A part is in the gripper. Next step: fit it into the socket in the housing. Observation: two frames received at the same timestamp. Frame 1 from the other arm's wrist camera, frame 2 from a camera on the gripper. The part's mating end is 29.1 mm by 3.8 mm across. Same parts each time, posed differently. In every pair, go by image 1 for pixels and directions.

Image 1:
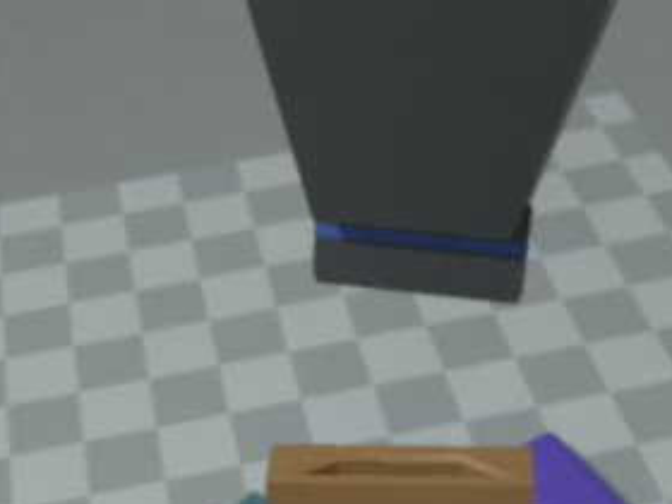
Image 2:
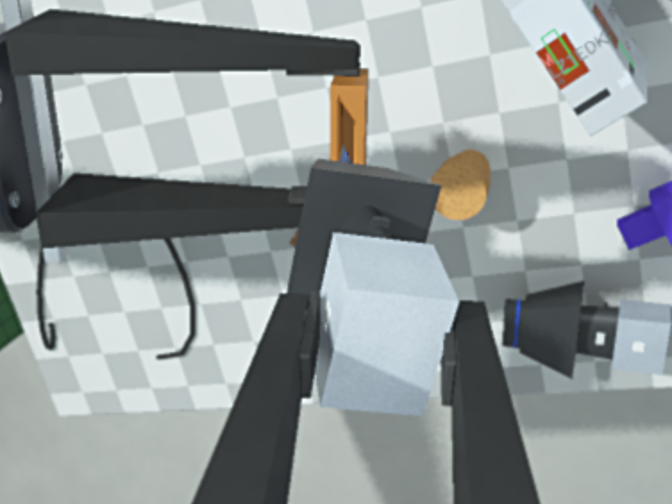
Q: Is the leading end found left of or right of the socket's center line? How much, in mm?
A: right, 2.3 mm
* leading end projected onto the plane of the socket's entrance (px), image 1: (414, 464)

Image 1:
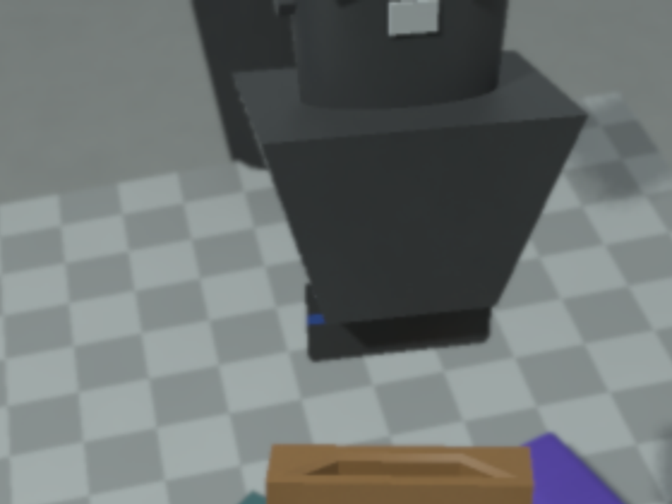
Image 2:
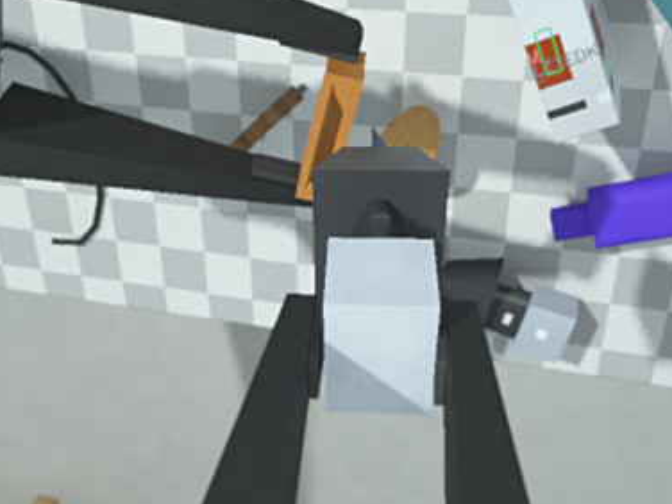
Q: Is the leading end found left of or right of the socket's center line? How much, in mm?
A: left, 0.5 mm
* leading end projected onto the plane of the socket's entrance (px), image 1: (396, 412)

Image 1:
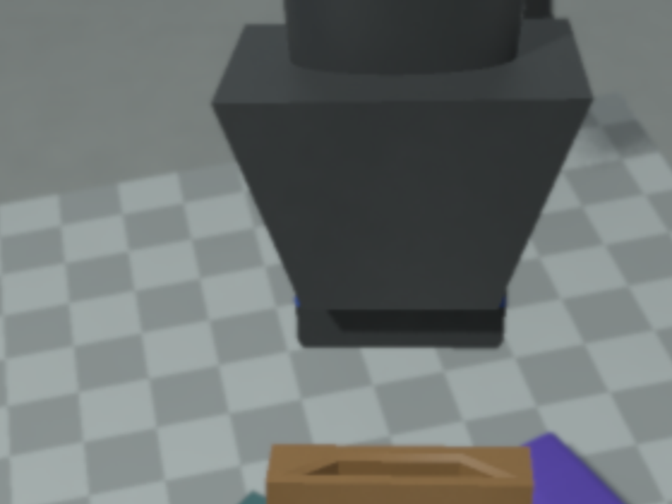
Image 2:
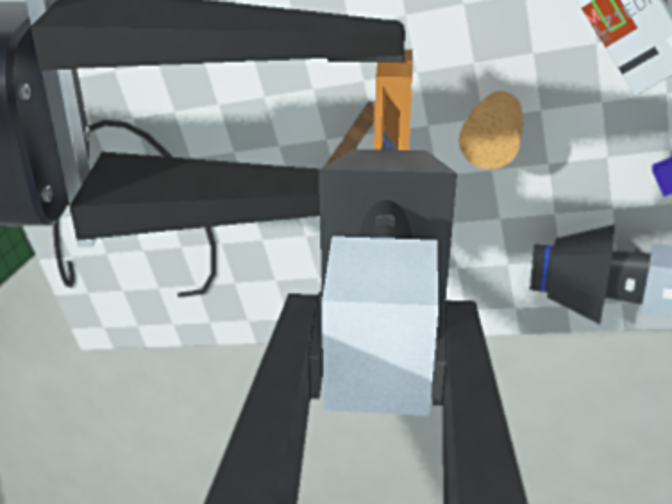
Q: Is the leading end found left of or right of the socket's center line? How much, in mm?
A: 0.0 mm
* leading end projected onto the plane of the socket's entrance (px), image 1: (398, 464)
